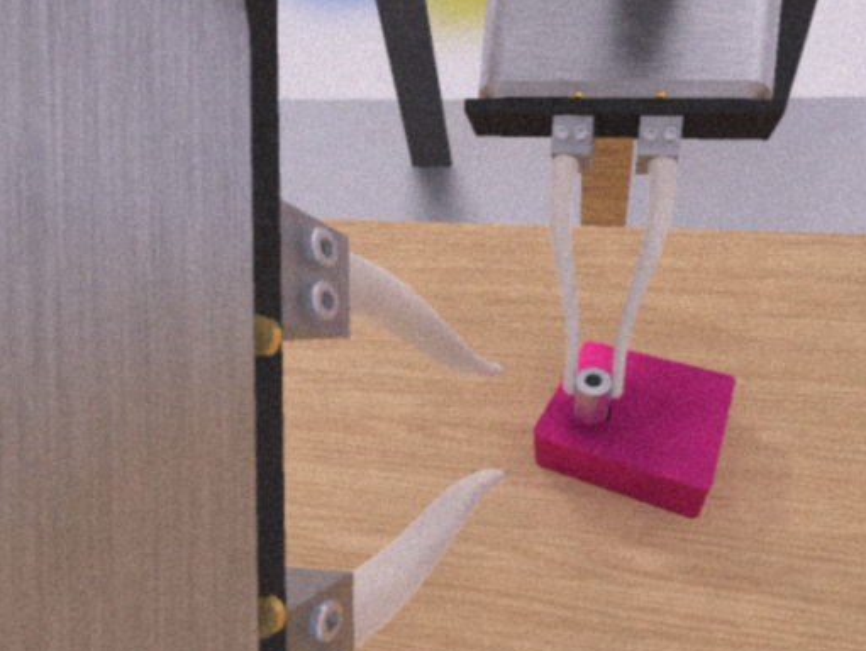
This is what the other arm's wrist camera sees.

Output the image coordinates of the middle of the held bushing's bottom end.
[591, 410]
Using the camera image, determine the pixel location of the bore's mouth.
[595, 410]
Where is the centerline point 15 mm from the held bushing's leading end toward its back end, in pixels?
[592, 389]
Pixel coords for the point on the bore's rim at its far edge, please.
[595, 398]
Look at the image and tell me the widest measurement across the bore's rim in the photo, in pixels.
34
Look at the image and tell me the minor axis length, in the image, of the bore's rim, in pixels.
24
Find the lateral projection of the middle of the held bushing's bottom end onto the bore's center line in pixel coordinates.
[595, 404]
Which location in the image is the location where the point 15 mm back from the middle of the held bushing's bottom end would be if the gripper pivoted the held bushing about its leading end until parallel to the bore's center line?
[592, 387]
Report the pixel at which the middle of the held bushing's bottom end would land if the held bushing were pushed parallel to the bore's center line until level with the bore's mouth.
[590, 416]
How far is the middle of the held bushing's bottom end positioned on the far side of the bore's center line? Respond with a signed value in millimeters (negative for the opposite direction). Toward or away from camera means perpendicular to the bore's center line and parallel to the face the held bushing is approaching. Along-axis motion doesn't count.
-4.0
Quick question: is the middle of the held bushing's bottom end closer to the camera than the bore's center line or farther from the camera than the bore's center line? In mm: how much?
4.0 mm closer
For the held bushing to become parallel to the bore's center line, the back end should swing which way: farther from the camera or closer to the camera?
farther
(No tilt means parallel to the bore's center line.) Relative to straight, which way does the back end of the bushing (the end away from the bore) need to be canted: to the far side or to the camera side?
Far side
